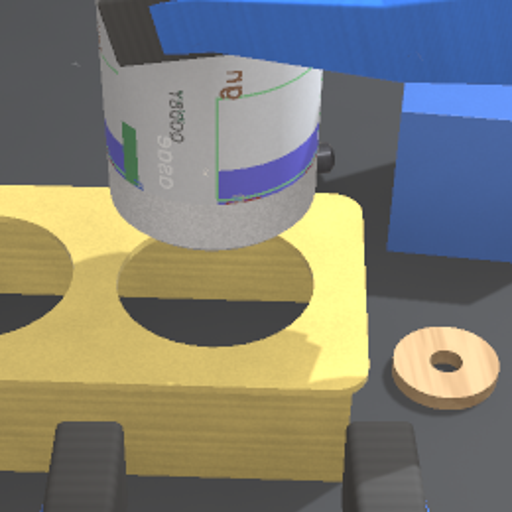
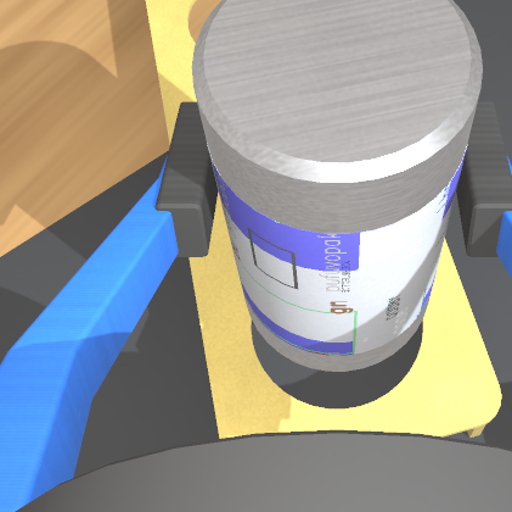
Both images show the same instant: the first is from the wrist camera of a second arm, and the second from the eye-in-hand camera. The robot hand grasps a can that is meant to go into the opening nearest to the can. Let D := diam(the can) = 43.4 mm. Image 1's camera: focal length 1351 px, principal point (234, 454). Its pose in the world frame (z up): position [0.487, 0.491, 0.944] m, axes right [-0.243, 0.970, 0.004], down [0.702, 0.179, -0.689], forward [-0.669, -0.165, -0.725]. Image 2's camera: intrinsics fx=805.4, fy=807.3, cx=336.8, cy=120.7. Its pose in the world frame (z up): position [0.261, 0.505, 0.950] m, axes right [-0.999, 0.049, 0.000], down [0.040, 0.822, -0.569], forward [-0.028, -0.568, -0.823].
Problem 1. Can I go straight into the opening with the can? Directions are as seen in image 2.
Yes. It's lined up and straight, so guide it straight in.
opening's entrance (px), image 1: (215, 281)
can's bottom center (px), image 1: (212, 193)
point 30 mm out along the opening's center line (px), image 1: (214, 168)
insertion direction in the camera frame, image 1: [0.00, 0.69, 0.72]
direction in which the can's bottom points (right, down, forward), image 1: [0.00, 0.69, 0.72]
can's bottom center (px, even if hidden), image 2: (337, 281)
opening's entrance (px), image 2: (337, 320)
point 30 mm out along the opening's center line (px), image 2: (337, 272)
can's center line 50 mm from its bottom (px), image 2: (337, 171)
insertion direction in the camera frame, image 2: [0.00, 0.57, 0.82]
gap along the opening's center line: 23.7 mm
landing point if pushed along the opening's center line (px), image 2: (337, 319)
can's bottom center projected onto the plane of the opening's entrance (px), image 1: (213, 280)
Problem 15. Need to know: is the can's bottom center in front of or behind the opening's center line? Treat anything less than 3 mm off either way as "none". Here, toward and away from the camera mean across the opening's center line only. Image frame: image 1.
none
